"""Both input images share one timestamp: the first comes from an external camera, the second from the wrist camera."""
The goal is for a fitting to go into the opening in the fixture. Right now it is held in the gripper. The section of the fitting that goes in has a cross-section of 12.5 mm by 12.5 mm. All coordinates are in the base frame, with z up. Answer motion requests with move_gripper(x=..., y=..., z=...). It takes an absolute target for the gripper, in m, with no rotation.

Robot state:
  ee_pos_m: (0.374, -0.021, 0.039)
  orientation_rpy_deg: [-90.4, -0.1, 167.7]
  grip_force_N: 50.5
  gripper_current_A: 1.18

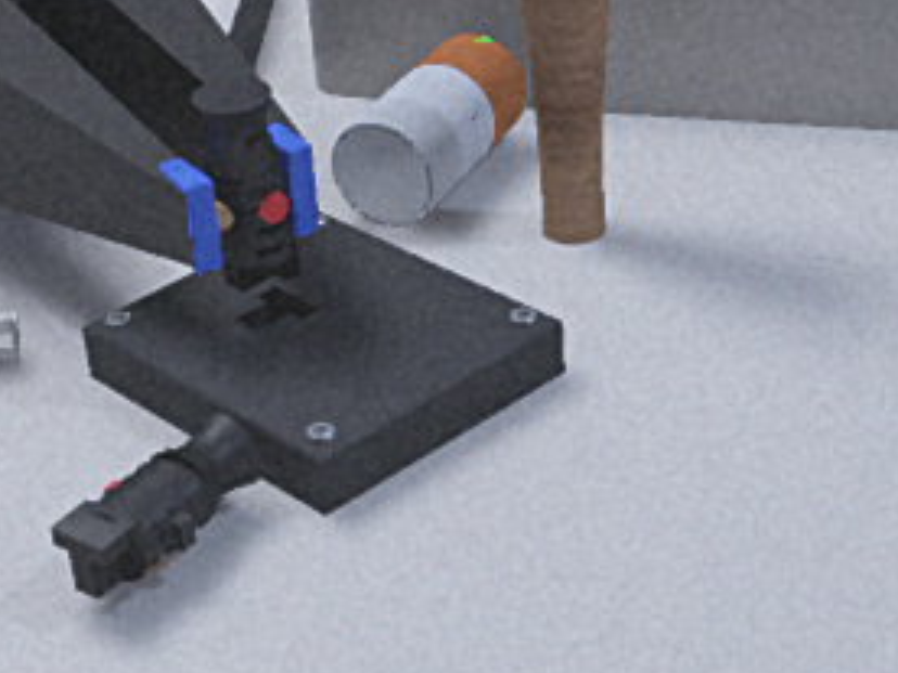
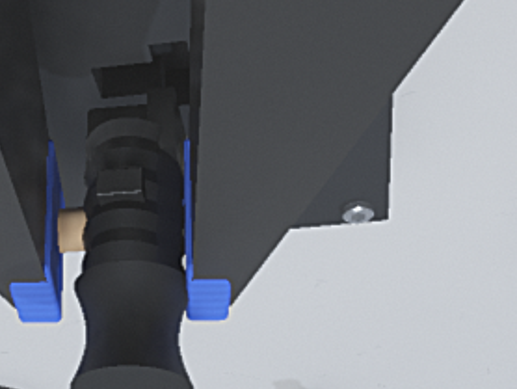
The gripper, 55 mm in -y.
move_gripper(x=0.374, y=-0.076, z=0.039)
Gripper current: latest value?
1.18 A
